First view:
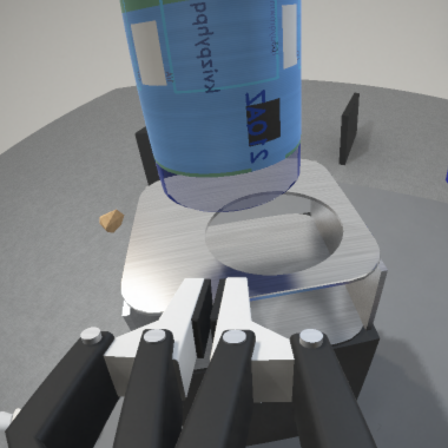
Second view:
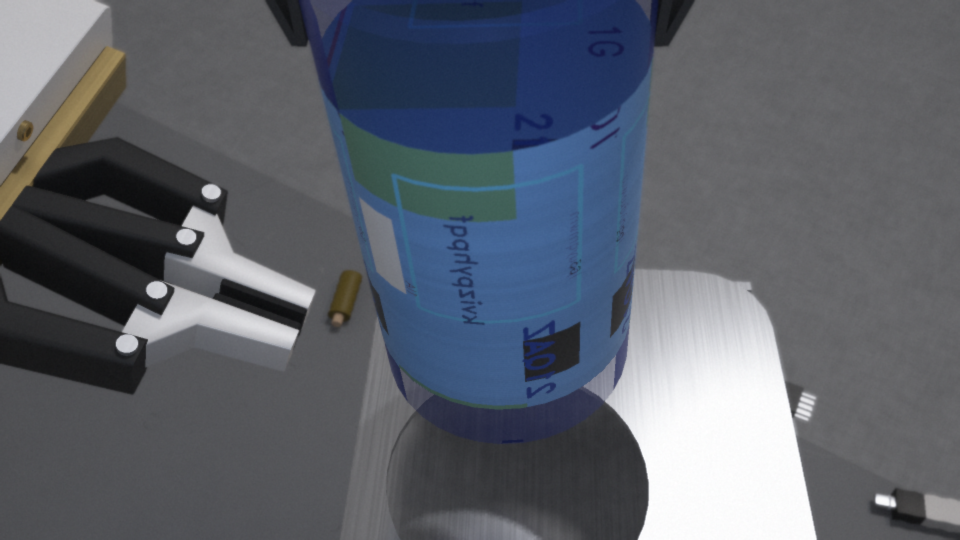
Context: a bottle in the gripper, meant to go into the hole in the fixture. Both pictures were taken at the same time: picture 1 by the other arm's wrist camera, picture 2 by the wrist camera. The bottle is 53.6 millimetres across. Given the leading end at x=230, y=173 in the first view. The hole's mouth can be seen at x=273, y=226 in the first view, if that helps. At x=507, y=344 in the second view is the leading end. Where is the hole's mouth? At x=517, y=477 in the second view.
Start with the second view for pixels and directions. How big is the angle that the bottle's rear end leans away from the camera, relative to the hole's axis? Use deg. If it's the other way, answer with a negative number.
0.0

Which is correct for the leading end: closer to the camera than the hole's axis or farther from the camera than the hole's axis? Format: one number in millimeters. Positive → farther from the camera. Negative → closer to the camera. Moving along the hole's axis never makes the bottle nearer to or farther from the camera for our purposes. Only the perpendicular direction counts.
16

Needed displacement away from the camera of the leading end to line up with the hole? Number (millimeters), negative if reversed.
-16

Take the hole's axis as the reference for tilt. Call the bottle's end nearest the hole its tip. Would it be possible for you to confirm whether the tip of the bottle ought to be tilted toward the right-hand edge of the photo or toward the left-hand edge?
It ought to be tilted toward the left-hand edge.

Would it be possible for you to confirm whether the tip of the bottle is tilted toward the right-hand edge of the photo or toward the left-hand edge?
It is tilted toward the right-hand edge.
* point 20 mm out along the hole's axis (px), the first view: x=271, y=188
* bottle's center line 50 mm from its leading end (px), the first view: x=215, y=46
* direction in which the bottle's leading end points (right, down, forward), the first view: [0.04, 0.64, 0.76]
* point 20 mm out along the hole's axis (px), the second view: x=520, y=434
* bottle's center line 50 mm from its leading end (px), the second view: x=494, y=183
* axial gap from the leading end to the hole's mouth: 32 mm
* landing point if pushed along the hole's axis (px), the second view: x=504, y=418
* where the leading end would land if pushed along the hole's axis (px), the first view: x=239, y=236
